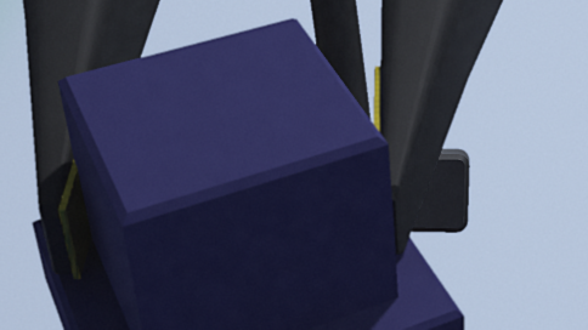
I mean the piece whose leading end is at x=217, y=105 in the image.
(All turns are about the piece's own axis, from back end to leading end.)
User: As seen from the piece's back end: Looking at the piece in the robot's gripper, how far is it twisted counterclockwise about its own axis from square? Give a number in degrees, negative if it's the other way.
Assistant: -23.2

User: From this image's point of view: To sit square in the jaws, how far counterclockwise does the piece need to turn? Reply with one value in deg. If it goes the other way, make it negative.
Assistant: -23.2

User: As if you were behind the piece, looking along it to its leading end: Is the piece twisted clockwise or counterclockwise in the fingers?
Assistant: clockwise
